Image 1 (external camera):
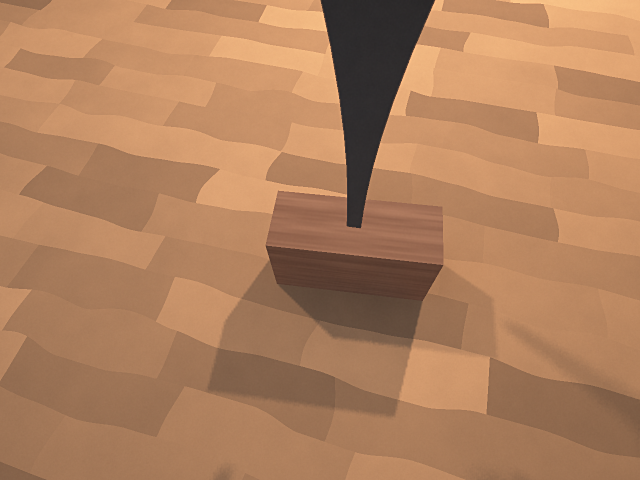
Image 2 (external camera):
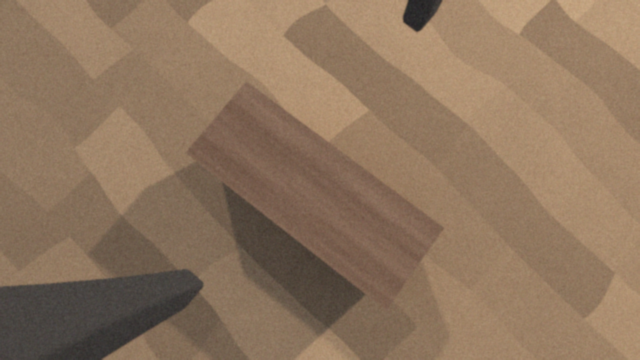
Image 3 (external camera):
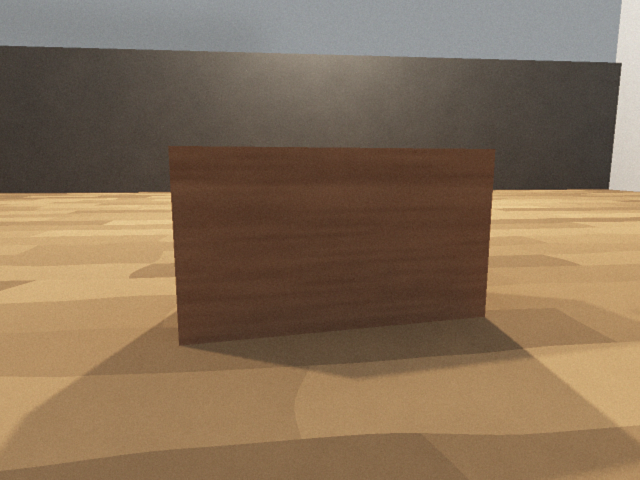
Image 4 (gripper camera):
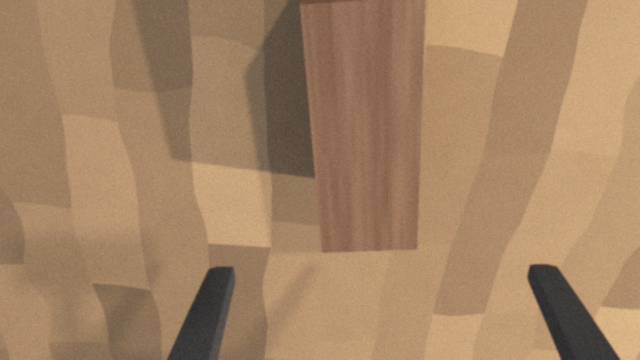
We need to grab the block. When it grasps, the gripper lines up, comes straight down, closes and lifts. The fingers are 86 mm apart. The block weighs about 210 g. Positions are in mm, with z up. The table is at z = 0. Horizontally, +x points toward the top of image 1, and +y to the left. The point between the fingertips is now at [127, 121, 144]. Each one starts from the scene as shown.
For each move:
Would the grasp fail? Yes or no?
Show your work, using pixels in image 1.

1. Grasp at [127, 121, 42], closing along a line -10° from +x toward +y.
Open fingertips: [347, 296] and [361, 194]
Their height above the table: 42 mm
Way in: clear.
The fingers overlap it by 24 mm from their tips.
Width at the pads: 44 mm
Once gripped, the pads press on it head-on.
Weight: about 210 g
Center of mass: [353, 248], 2 mm horizontally from the middle of where it's gripped
The pads can hold that.
Answer: No

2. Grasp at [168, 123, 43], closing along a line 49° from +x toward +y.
Open fingertips: [309, 165] and [395, 224]
Their height above the table: 43 mm
Way in: a finger hits the block at [398, 211].
Answer: Yes

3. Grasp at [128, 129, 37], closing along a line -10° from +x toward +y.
Open fingertips: [334, 297] and [351, 196]
Their height above the table: 37 mm
Way in: clear.
The fingers overlap it by 28 mm from their tips.
Width at the pads: 44 mm
Once gripped, the pads press on it head-on.
Weight: about 210 g
Center of mass: [353, 248], 8 mm horizontally from the middle of where it's gripped
The pads can hold that.
Answer: No

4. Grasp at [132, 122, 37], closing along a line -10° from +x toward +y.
Open fingertips: [345, 292] and [359, 192]
Their height above the table: 37 mm
Way in: clear.
The fingers overlap it by 28 mm from their tips.
Width at the pads: 44 mm
Once gripped, the pads press on it head-on.
Weight: about 210 g
Center of mass: [353, 248], 2 mm horizontally from the middle of where it's gripped
The pads can hold that.
Answer: No

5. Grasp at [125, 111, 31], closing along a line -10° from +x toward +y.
Open fingertips: [360, 305] and [373, 204]
Their height above the table: 31 mm
Way in: clear.
The fingers overlap it by 34 mm from their tips.
Width at the pads: 44 mm
Once gripped, the pads press on it head-on.
Weight: about 210 g
Center of mass: [353, 248], 11 mm horizontally from the middle of where it's gripped
The pads can hold that.
Answer: No
